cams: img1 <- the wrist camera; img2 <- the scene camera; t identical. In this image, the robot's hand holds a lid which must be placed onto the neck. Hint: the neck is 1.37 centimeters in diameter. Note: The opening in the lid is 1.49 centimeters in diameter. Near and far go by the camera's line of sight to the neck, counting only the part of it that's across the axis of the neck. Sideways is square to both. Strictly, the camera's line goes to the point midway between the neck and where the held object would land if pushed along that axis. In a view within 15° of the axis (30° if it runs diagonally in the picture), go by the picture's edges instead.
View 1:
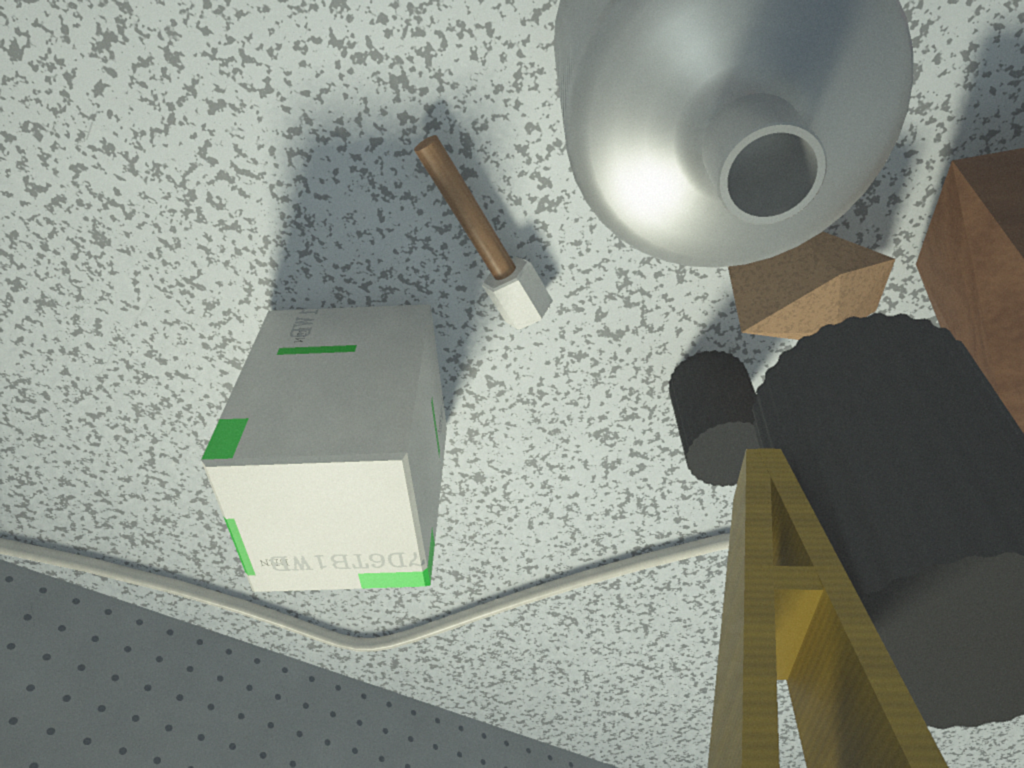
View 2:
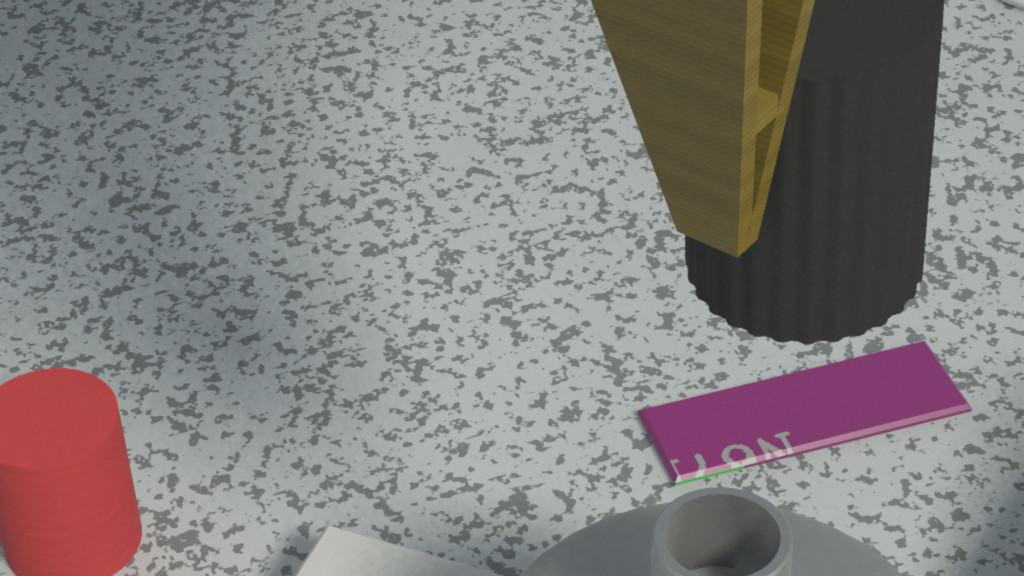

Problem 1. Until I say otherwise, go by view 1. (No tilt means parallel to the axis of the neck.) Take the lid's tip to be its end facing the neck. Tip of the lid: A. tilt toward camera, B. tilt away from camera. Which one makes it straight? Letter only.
A
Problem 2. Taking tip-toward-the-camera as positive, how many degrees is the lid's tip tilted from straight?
-2 degrees
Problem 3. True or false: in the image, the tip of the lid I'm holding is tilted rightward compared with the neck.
True
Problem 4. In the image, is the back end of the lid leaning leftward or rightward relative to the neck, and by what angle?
Leftward, 3°
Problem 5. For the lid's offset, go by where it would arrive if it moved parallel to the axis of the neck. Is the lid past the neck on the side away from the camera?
Yes
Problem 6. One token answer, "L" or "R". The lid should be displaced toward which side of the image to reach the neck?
R
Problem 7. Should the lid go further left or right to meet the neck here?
right
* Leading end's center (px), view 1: (860, 402)
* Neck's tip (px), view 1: (772, 176)
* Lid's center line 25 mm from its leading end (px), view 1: (960, 624)
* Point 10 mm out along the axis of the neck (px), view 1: (793, 210)
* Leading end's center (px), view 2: (803, 261)
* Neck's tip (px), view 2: (722, 535)
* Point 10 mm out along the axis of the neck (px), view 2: (725, 462)
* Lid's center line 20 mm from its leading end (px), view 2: (809, 73)
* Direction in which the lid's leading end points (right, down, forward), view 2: [0.07, 0.73, 0.68]
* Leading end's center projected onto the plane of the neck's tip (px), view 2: (782, 562)
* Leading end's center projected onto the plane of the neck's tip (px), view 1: (764, 223)
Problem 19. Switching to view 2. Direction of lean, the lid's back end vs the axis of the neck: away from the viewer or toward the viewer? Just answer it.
Toward
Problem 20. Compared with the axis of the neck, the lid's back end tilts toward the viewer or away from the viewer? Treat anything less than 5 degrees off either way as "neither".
neither
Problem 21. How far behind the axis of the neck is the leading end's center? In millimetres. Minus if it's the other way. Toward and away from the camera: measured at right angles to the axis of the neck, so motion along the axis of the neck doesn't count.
-3.0
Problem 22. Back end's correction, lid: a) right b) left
a
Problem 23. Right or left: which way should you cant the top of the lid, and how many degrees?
Right, 2 degrees
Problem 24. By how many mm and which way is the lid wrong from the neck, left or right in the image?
5.8 mm right
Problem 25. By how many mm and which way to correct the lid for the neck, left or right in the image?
5.8 mm left
